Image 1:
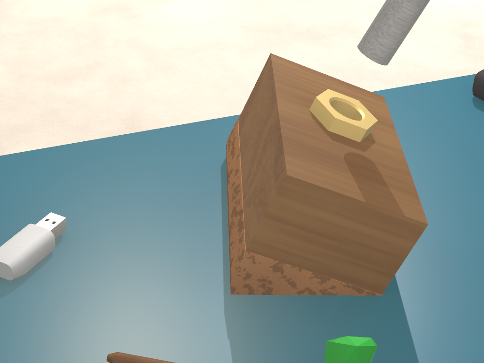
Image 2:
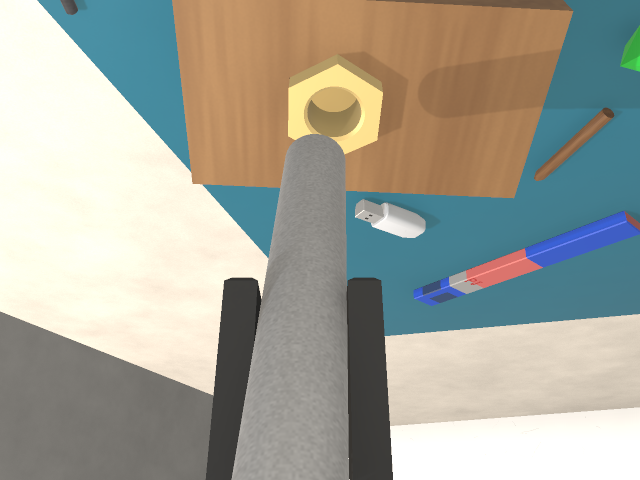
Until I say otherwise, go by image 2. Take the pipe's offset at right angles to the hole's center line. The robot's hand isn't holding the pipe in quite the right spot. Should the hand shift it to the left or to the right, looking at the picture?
It should shift it to the right.
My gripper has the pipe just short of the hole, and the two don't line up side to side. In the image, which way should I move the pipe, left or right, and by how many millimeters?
Right, 5 mm
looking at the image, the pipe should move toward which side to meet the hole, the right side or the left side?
the right side
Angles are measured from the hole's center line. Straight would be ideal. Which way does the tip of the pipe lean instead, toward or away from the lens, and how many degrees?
Away from the lens, 4°
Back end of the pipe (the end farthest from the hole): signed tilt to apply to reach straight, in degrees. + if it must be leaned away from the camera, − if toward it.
4°
